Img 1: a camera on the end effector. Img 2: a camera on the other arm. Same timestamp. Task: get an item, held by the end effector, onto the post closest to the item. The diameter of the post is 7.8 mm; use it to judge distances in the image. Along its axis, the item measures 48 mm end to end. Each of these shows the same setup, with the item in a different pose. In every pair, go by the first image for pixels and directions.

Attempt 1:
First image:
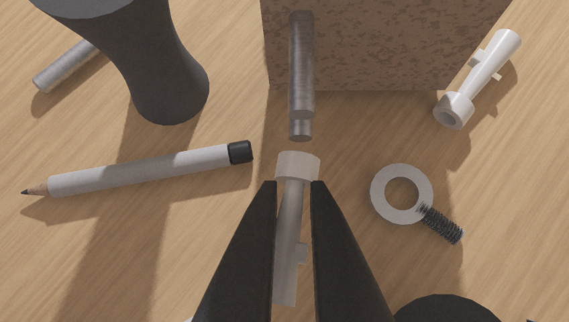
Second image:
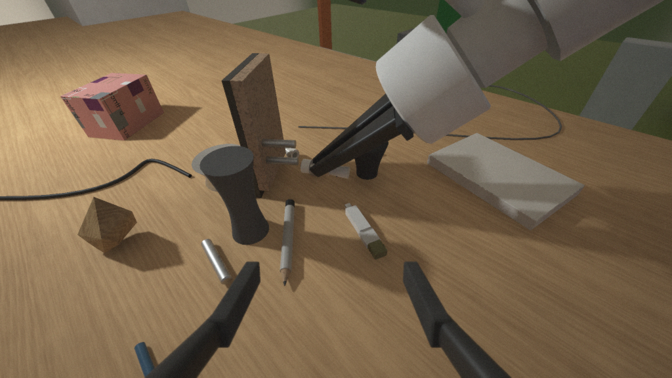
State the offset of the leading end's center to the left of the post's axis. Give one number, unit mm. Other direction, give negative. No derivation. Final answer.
0
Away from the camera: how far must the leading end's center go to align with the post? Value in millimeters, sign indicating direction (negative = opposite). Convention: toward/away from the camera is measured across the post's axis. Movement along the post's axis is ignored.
-4
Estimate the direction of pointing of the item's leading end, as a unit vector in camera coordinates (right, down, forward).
[0.16, -0.95, 0.27]

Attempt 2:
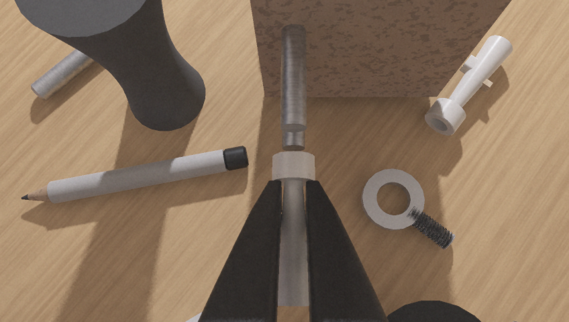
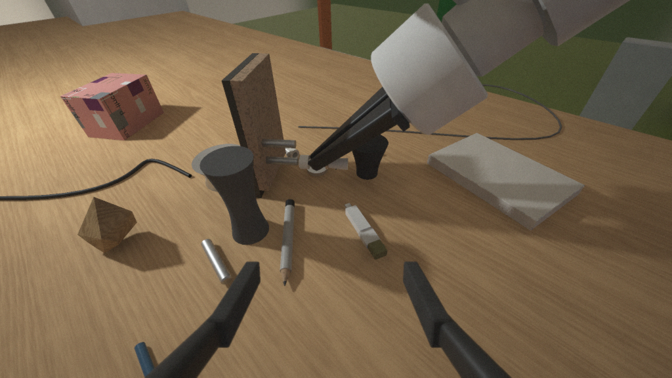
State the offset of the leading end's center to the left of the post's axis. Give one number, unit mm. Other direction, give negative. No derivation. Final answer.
0
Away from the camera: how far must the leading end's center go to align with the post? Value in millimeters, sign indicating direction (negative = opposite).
0
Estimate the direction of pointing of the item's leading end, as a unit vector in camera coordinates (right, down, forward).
[0.01, -0.97, 0.26]
